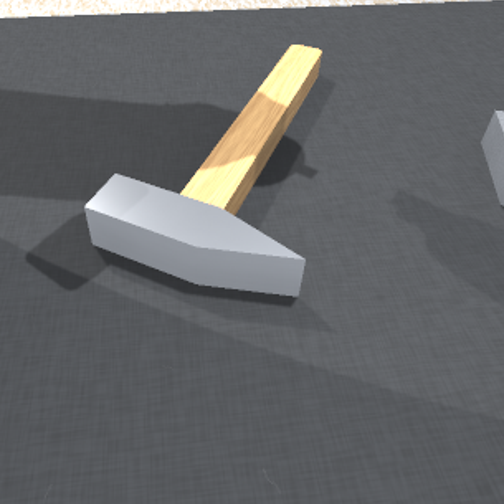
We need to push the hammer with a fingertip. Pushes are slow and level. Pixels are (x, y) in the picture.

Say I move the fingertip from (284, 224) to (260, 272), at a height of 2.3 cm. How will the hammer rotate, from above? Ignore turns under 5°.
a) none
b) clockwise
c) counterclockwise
b
